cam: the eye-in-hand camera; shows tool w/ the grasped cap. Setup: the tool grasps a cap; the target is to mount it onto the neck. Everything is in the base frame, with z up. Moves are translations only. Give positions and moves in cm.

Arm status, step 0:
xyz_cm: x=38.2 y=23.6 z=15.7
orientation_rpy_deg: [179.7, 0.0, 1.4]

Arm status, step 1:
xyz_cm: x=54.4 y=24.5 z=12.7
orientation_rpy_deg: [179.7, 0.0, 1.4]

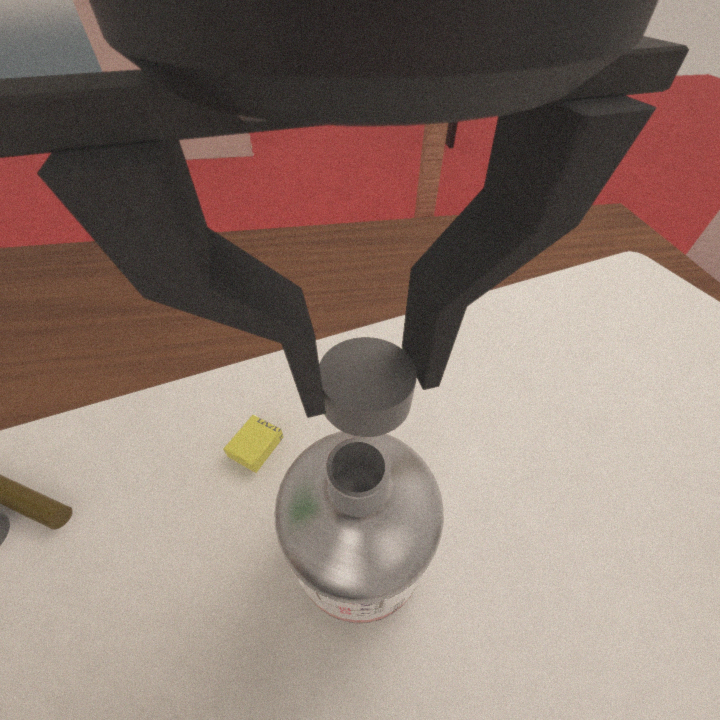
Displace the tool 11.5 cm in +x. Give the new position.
x=65.9 y=24.5 z=12.7

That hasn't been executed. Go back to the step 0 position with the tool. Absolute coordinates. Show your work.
Now at x=54.4 y=24.5 z=12.7
Move by x=-16.2 y=-0.9 z=3.0
x: 54.4 - 16.2 = 38.2
y: 24.5 - 0.9 = 23.6
z: 12.7 + 3.0 = 15.7
=> x=38.2 y=23.6 z=15.7
